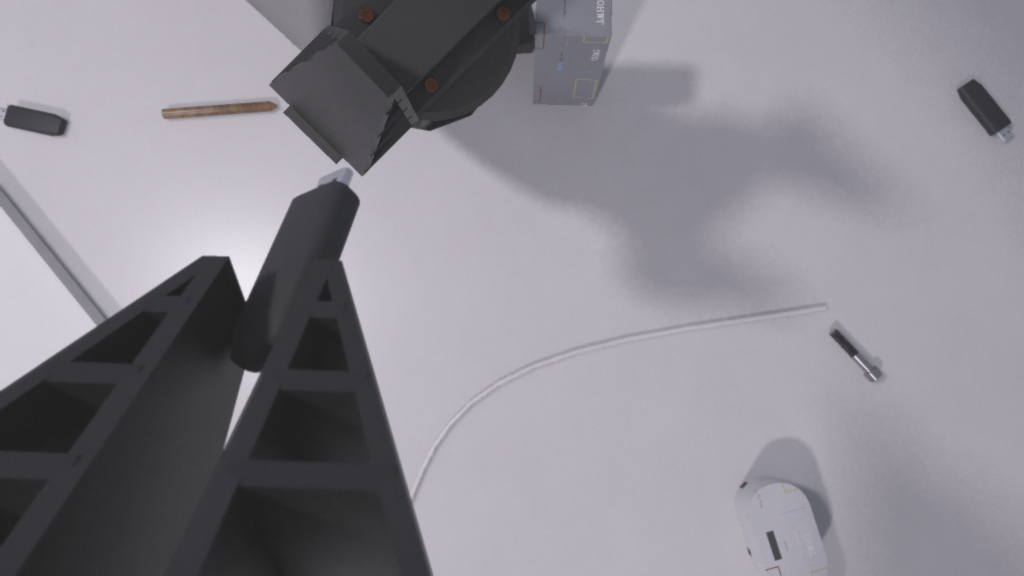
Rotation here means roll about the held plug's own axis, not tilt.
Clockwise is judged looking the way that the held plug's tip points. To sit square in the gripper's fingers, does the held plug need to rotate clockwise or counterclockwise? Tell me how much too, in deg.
clockwise, 32°
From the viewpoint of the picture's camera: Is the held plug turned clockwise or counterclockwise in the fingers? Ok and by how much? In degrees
counterclockwise, 32°
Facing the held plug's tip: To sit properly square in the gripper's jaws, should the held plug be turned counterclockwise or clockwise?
counterclockwise
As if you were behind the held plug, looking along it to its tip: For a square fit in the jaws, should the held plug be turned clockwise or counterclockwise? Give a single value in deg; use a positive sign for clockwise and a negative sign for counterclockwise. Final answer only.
32
